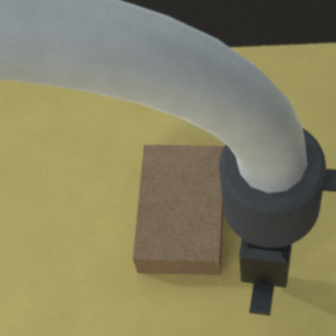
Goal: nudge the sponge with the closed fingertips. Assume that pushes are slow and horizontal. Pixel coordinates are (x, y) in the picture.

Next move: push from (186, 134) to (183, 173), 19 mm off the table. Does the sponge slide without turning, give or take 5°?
Yes.
